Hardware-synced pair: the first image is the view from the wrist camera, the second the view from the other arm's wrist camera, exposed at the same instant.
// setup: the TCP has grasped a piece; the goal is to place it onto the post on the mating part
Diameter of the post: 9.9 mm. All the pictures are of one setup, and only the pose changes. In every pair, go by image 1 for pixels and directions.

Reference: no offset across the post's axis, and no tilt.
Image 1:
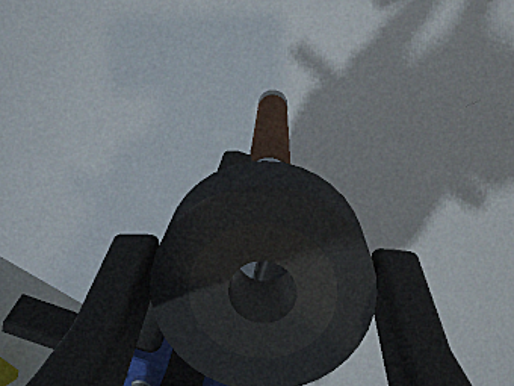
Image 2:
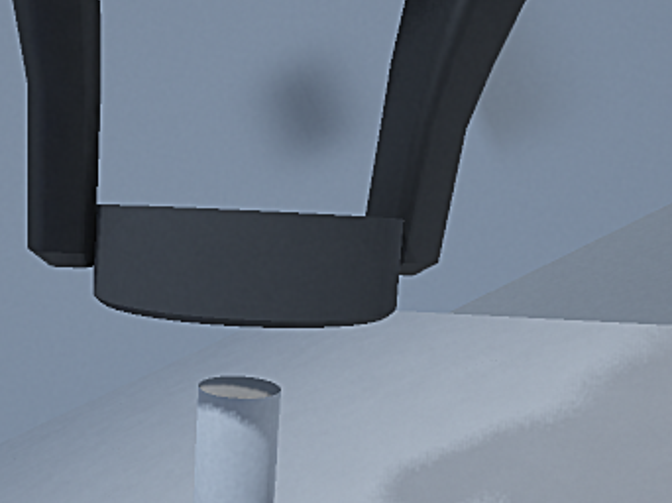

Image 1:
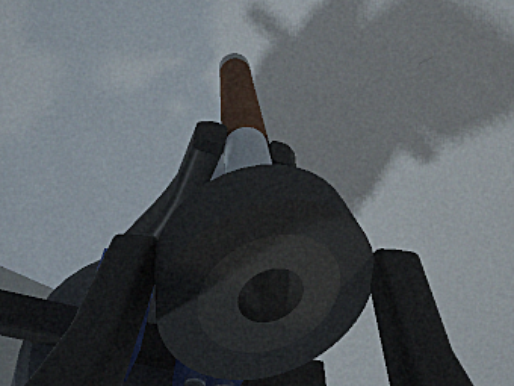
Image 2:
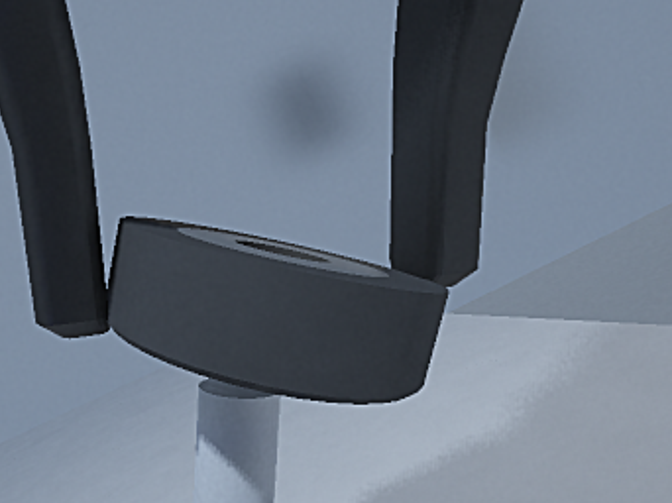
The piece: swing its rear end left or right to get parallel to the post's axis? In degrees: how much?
left, 7°

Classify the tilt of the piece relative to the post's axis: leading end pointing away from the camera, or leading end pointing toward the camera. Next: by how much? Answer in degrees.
toward, 6°

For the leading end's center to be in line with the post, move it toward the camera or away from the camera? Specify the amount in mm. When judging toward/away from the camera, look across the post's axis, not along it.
toward, 6.0 mm
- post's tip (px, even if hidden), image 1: [253, 199]
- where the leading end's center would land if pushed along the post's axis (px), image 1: [253, 227]

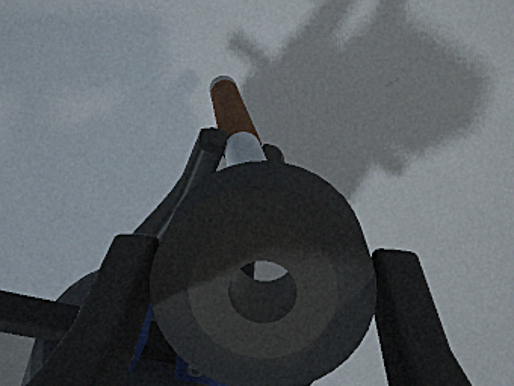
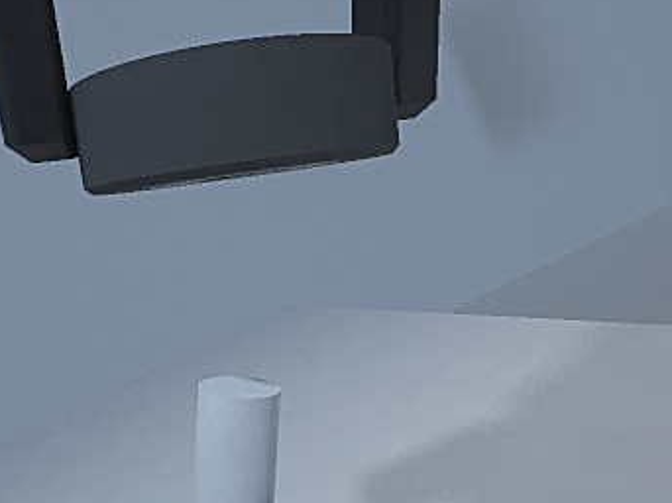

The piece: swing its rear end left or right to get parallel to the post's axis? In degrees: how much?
right, 10°

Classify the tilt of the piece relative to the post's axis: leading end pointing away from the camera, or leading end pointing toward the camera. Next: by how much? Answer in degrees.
away, 4°

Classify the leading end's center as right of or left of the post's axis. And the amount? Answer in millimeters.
left, 1.8 mm

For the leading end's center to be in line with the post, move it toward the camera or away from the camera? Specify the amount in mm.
toward, 0.7 mm
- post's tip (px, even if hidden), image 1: [253, 185]
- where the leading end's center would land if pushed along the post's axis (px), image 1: [247, 190]

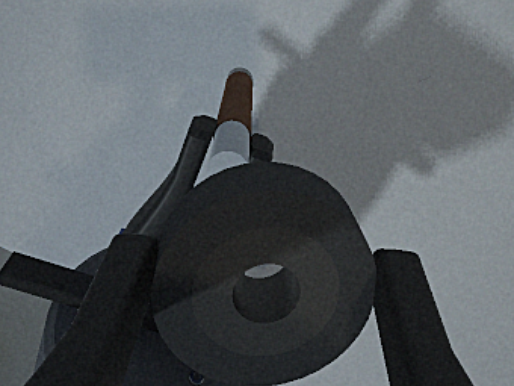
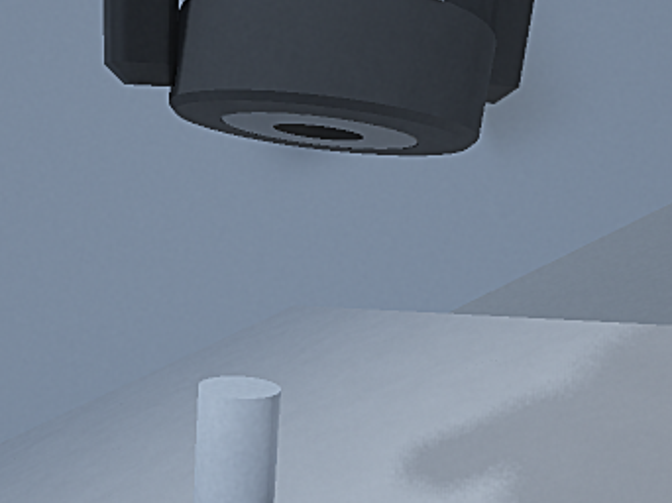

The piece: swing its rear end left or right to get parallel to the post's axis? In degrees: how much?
left, 5°

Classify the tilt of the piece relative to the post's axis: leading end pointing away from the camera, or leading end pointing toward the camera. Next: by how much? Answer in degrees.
toward, 2°

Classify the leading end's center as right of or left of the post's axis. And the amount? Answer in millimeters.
right, 7.5 mm

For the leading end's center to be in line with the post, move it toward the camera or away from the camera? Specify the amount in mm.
toward, 1.2 mm
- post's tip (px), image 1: [227, 170]
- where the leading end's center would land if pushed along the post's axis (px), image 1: [259, 177]

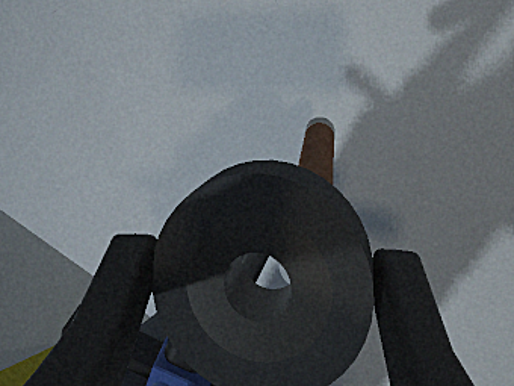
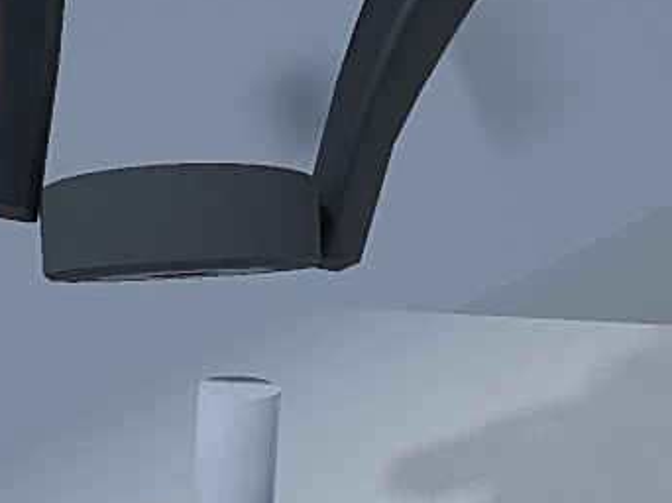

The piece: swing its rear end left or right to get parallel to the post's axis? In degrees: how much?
right, 5°

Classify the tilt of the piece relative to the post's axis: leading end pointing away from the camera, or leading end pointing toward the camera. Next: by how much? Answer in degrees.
away, 8°

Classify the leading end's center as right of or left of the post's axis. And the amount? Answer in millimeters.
left, 6.3 mm

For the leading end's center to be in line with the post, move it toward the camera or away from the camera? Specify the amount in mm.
away, 8.1 mm
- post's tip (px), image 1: [303, 266]
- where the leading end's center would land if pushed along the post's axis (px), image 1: [279, 223]
